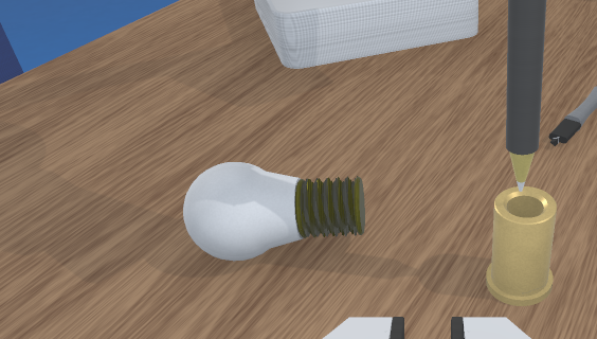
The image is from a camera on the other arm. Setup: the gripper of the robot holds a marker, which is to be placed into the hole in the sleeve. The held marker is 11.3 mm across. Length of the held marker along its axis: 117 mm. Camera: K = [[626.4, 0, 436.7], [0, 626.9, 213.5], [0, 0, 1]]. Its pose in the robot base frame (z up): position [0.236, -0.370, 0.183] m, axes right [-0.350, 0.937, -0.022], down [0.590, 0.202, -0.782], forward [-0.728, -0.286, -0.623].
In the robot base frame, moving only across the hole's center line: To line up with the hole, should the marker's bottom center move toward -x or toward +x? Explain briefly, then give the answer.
Move to the right ≈ 2.1 mm, along [-0.20, 0.98, 0.00]
Move further from the camera ≈ 1.5 mm, along [-0.98, -0.20, 0.00]
x: 2.1 × -0.2 + 1.5 × -0.98 = -1.9 mm
So: -x

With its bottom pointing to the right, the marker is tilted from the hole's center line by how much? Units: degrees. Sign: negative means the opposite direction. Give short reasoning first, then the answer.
Bottom at [520, 190]
50 mm back along its center line: [525, 60]
If it were straight, that would be at [530, 62]
The difference has a component of 5.4 px to the left
At about 3.21 px/mm, that's 5.4 / 3.21 = 1.7 mm
Its rear end leans asin(1.7 / 50) = 2° that way, so its bottom points to the right
So: +2

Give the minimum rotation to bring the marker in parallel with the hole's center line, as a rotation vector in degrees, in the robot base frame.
[-2, 1, 0]

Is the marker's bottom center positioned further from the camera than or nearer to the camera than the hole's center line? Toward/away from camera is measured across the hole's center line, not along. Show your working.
Bottom at [520, 190], hole at [525, 203]
Gap along the axis ≈ 7.0 mm
Pushed straight in, it lands at [519, 205]
Its miss has a component of 2.5 px nearer to the camera
Scale that way ≈ 1.64 px/mm
Offset = 2.5 / 1.64 = 1.5 mm
So: Nearer

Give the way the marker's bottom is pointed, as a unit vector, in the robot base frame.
[0.01, 0.04, -1.00]

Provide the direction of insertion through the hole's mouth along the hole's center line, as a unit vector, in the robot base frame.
[0.00, 0.00, -1.00]
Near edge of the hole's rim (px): [524, 215]
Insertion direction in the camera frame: [0.02, 0.78, 0.62]
